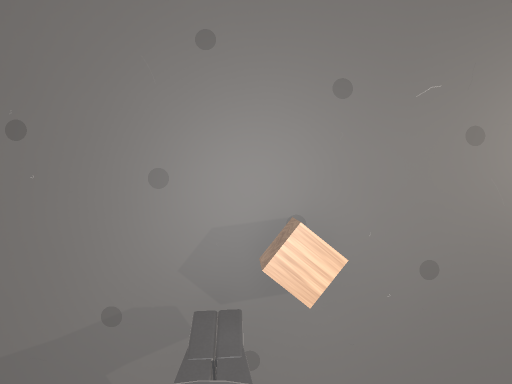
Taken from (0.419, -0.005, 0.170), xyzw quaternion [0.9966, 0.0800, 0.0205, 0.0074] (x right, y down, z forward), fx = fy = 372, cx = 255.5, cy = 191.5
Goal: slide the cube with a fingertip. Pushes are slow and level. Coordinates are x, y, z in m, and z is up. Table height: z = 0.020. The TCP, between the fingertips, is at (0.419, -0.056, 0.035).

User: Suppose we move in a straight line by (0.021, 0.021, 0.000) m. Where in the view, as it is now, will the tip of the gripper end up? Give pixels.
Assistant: (285, 275)

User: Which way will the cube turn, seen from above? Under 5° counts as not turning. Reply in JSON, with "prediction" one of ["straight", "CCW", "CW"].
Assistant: {"prediction": "straight"}
